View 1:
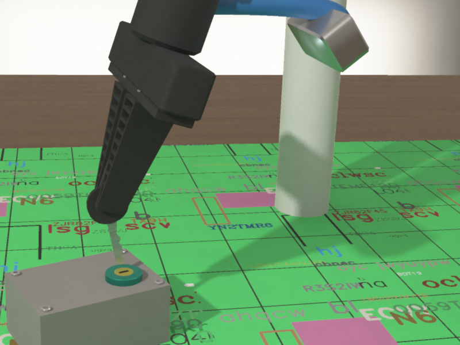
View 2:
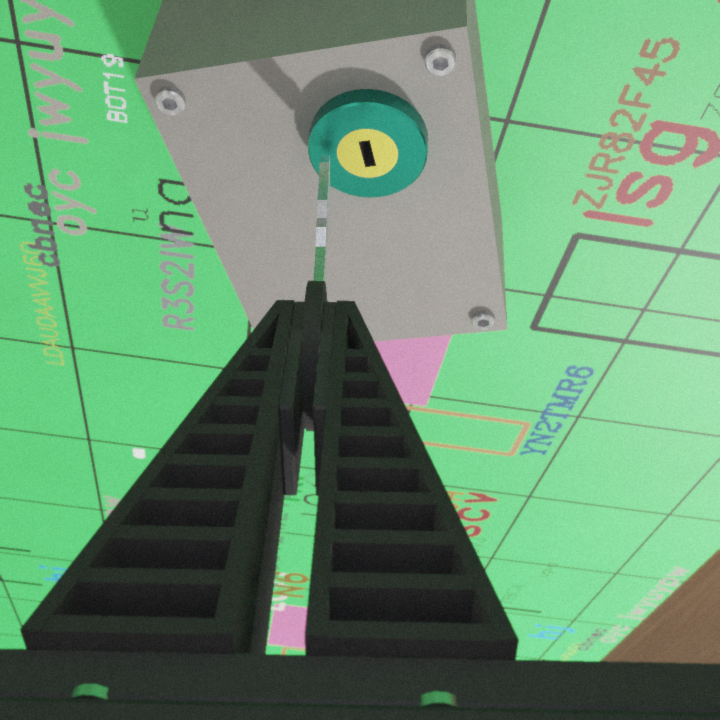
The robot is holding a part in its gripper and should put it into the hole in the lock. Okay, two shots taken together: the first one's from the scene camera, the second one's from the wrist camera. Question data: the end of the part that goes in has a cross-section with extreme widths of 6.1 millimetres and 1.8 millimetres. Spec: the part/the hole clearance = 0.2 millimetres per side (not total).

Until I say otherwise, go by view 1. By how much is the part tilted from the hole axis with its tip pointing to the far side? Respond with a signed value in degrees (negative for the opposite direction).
5
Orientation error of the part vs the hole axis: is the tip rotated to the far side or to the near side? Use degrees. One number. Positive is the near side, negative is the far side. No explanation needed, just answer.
-5
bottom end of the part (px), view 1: [121, 263]
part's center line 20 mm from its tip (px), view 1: [115, 236]
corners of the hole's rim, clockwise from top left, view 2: [358, 141], [369, 139], [376, 165], [365, 167]
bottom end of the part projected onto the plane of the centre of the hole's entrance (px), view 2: [326, 151]
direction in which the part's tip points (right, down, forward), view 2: [0.02, -0.90, 0.43]
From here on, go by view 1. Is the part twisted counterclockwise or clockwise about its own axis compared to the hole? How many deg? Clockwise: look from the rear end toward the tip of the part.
12° clockwise
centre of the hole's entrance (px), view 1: [123, 271]
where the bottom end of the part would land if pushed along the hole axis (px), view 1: [121, 266]
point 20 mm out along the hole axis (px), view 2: [361, 224]
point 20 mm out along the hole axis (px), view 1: [123, 242]
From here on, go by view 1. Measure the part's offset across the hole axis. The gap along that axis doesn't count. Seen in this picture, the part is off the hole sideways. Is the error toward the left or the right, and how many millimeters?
Toward the left, 1.7 mm
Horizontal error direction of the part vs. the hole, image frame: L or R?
L
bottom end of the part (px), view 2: [325, 157]
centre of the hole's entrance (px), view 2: [367, 153]
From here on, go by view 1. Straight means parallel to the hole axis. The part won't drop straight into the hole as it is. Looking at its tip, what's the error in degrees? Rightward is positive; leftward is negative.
+11°
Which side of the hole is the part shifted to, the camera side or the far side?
The far side, 8.0 mm.
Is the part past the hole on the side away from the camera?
Yes
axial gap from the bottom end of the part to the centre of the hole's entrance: 2.0 mm
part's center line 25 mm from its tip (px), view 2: [320, 266]
